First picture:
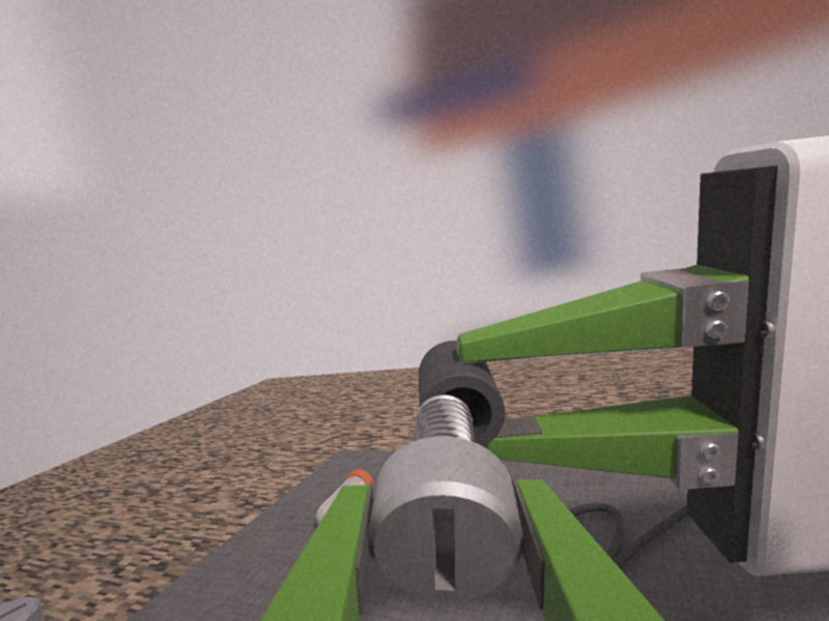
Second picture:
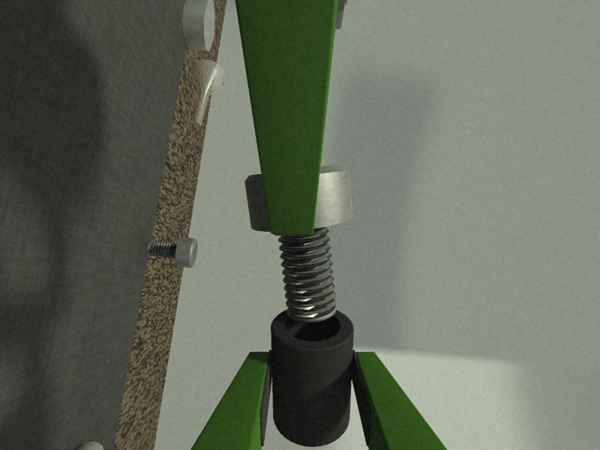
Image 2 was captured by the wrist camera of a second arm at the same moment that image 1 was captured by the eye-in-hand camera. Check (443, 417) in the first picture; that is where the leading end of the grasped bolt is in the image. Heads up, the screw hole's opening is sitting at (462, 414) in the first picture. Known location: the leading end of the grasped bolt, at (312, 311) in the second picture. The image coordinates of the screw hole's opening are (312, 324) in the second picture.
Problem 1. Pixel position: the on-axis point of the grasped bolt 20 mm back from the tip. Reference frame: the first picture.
(444, 465)
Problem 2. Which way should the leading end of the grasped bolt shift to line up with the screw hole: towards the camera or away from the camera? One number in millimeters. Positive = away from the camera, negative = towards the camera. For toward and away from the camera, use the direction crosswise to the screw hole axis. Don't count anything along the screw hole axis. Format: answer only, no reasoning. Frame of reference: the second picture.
-5
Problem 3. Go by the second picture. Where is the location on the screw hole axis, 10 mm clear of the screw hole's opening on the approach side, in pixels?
(312, 293)
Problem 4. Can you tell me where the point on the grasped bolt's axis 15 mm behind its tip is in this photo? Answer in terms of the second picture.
(307, 266)
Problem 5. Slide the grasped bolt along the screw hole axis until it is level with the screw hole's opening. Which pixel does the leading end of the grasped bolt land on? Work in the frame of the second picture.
(312, 315)
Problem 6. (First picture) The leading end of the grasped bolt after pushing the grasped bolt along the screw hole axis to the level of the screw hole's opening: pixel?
(443, 415)
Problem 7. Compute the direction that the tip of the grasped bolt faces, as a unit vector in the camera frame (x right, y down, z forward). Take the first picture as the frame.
[0.06, -0.35, 0.94]
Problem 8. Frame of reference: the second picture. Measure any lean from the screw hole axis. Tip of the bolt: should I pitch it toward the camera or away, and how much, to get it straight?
Away, 3.8°
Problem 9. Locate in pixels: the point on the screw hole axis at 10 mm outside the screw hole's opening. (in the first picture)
(466, 432)
